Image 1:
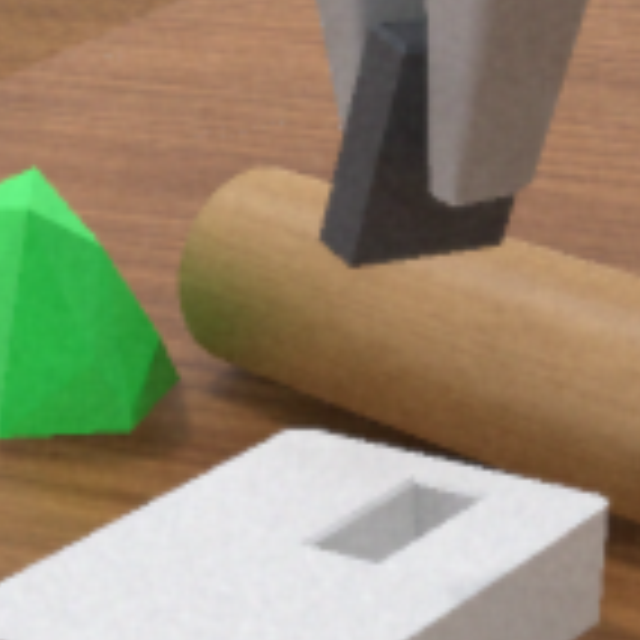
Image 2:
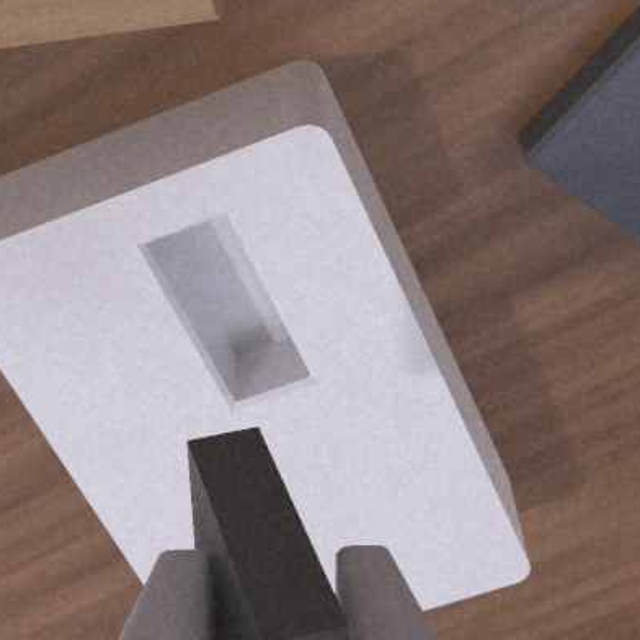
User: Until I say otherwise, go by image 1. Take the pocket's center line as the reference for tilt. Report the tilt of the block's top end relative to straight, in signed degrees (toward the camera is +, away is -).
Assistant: +10°
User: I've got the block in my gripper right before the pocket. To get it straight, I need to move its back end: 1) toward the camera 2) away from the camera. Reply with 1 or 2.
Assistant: 2
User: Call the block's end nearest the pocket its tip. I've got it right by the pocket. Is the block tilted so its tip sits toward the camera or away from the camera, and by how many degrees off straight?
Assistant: Tip away from the camera, 10°
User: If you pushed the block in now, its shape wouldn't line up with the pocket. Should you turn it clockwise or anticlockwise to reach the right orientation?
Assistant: Turn it anticlockwise.
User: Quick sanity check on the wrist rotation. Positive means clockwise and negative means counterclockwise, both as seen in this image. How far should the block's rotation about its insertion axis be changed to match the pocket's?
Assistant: -22°
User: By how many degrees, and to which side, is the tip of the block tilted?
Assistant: 12° to the left
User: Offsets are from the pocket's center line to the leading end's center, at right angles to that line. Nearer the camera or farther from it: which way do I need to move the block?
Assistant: Nearer the camera.
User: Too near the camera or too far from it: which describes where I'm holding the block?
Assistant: Too far from it.
